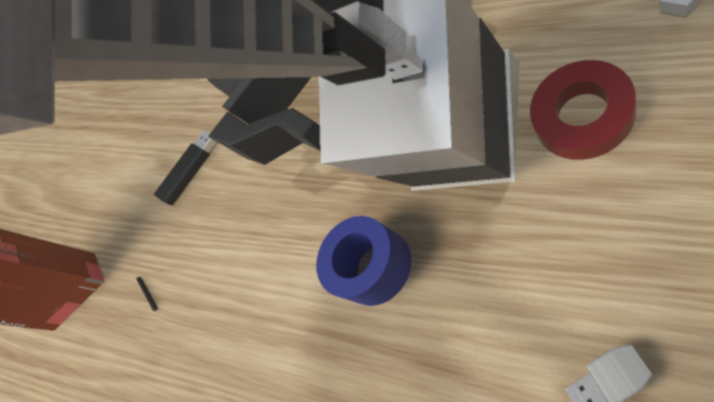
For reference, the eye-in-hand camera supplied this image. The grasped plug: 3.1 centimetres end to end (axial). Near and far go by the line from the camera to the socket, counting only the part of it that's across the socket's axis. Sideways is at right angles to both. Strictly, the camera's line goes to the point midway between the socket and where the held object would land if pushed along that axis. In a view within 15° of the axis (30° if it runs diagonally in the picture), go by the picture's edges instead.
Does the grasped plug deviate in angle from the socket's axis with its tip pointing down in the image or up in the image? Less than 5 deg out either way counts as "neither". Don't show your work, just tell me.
neither
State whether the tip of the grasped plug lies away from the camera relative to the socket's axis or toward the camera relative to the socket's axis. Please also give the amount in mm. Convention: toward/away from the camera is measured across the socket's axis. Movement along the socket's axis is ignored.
Toward, 1.3 mm
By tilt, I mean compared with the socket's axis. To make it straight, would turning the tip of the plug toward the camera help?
No
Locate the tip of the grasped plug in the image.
(408, 70)
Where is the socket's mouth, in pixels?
(407, 73)
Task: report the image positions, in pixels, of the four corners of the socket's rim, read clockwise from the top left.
(391, 69), (424, 63), (424, 78), (392, 83)
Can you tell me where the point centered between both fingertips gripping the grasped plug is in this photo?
(359, 36)
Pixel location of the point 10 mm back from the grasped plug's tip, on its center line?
(389, 55)
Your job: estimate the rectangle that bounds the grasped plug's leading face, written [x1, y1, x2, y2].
[394, 59, 423, 80]
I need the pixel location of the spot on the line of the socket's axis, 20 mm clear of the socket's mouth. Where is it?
(375, 50)
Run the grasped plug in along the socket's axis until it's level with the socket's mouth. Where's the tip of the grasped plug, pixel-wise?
(412, 72)
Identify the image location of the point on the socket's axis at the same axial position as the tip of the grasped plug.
(404, 71)
